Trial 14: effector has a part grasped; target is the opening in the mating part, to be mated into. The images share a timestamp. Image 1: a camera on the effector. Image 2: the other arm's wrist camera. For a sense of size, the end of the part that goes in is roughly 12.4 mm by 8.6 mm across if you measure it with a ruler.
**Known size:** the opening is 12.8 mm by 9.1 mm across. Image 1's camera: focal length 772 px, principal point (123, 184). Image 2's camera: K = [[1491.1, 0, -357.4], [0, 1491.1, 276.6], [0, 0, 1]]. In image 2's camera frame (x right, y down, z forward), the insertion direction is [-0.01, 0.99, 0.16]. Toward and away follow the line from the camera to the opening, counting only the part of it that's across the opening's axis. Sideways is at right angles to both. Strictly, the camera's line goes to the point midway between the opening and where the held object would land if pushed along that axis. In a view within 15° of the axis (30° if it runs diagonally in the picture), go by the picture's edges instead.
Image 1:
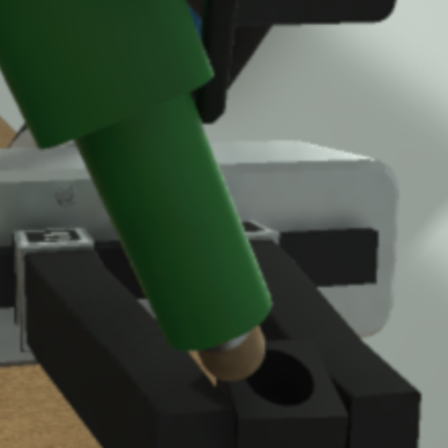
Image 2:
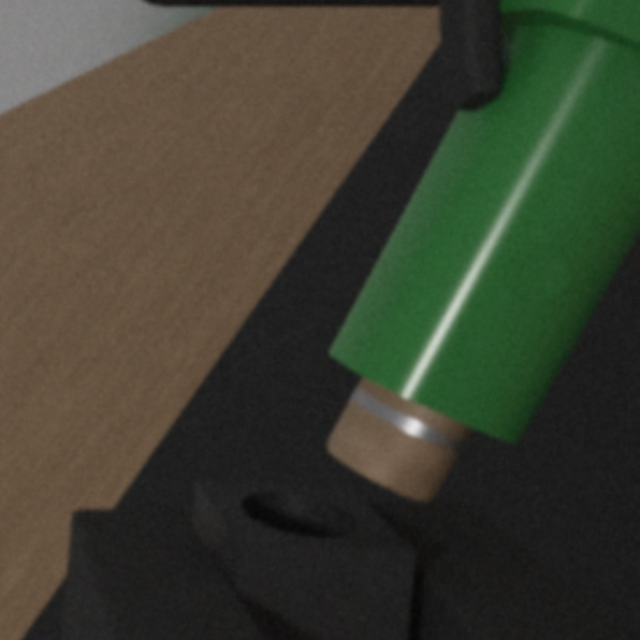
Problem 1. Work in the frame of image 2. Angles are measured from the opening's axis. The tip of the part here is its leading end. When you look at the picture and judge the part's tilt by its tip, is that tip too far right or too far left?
The tip is too far left.
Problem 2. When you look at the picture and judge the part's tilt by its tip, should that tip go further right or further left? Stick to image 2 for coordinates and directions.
The tip should go further right.
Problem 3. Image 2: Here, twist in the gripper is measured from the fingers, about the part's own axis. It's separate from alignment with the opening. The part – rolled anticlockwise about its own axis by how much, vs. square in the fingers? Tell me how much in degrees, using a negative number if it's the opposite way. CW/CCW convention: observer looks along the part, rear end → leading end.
2
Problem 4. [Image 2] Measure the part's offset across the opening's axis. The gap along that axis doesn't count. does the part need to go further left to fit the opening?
yes
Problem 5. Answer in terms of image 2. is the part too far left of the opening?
no
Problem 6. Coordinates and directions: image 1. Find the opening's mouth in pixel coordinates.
(278, 376)
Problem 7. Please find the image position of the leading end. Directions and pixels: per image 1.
(233, 352)
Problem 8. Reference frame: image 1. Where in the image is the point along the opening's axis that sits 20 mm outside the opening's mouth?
(289, 239)
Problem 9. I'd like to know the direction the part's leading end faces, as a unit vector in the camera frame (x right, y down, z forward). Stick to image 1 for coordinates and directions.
[0.38, 0.86, 0.34]
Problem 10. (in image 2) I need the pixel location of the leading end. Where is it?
(376, 473)
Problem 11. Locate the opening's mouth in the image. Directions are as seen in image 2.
(297, 513)
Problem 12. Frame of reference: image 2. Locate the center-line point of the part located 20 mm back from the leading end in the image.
(493, 264)
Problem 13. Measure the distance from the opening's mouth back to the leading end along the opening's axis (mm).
3.9
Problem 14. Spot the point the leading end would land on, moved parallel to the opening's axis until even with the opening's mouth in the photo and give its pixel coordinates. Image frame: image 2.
(372, 517)
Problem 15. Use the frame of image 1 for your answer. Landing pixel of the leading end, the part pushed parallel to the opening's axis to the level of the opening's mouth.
(232, 377)
